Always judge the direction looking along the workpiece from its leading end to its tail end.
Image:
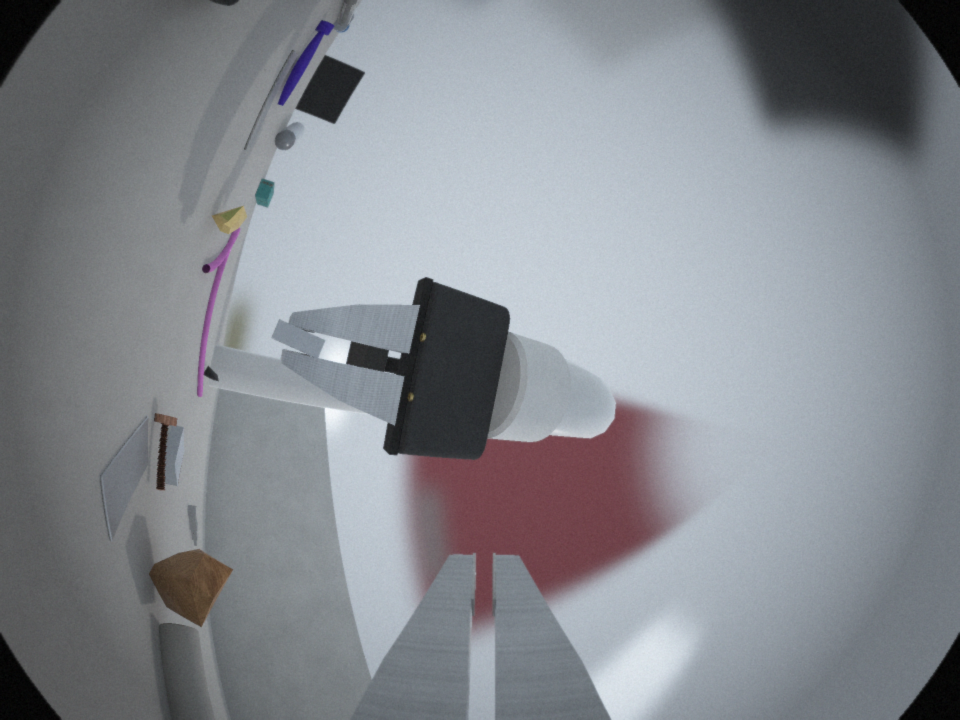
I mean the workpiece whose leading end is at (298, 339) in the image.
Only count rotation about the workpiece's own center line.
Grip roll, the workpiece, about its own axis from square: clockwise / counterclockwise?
Clockwise
